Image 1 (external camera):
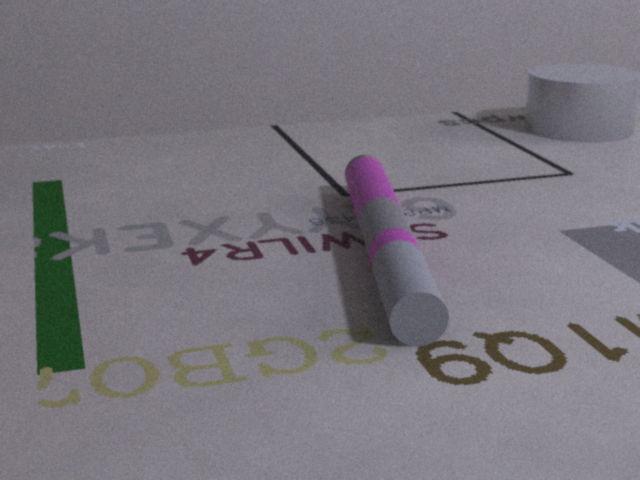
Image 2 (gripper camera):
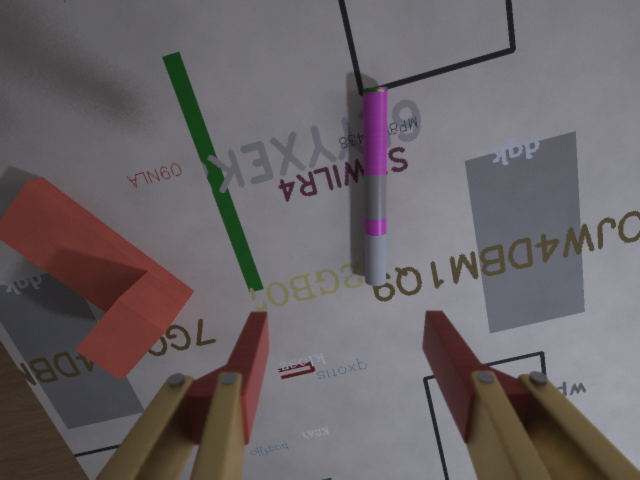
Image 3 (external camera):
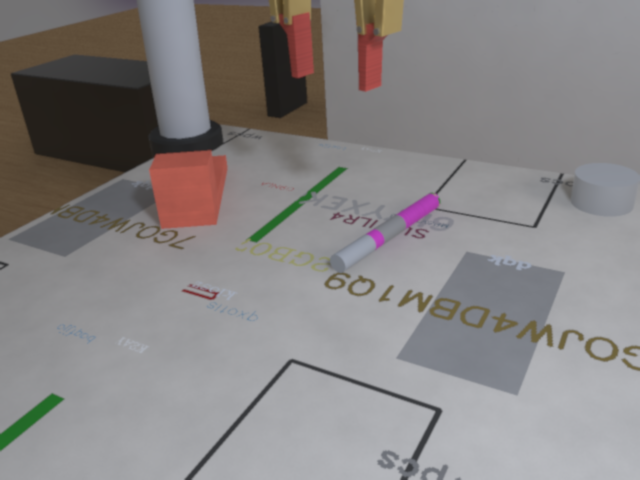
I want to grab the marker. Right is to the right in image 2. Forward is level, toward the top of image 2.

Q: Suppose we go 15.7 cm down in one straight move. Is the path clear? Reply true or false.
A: false
